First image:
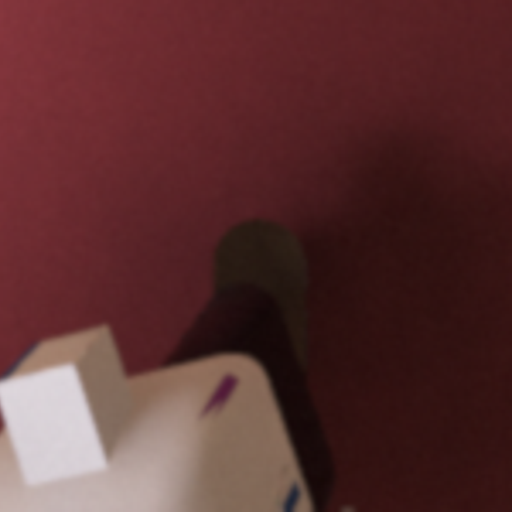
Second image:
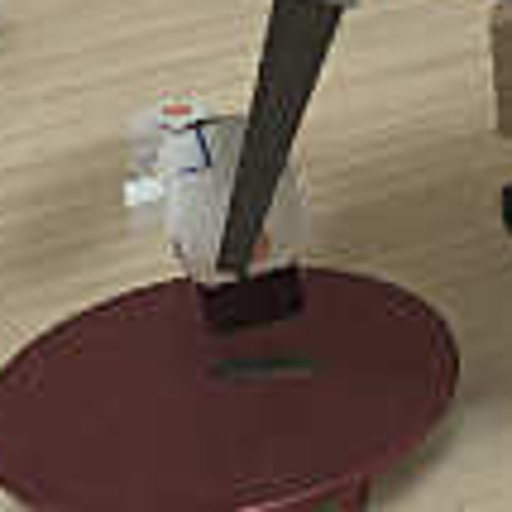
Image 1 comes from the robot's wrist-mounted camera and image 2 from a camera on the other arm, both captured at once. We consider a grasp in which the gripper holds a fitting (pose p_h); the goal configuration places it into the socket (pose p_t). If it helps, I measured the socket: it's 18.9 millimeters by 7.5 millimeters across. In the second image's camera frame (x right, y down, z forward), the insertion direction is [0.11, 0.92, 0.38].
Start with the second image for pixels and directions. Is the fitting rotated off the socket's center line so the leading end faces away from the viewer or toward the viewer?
away
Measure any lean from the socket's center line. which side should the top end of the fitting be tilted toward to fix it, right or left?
right
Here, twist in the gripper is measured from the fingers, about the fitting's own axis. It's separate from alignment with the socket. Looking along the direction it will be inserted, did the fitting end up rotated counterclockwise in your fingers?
Yes
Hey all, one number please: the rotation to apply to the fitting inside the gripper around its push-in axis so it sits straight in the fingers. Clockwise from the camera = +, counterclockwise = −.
20°
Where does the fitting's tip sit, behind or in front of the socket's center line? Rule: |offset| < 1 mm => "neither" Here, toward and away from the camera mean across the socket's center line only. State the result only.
neither
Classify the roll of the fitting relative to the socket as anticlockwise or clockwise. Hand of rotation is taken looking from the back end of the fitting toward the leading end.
anticlockwise
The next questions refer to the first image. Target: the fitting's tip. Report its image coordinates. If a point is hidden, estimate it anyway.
(273, 391)
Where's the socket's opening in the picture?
(260, 337)
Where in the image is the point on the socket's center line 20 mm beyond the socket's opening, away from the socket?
(266, 457)
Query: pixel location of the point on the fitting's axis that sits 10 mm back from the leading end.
(235, 459)
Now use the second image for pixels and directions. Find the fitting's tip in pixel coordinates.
(256, 314)
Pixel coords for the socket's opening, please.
(264, 368)
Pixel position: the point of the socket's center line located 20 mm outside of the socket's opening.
(245, 260)
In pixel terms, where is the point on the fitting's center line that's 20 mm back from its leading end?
(236, 223)
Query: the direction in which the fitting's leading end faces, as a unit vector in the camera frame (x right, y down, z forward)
[0.09, 0.77, 0.64]
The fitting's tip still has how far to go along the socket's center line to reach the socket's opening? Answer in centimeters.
0.97 cm
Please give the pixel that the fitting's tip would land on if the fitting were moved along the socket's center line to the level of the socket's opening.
(265, 365)
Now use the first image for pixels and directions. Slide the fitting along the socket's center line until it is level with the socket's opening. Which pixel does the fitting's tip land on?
(270, 338)
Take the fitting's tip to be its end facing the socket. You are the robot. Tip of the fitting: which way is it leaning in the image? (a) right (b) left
a
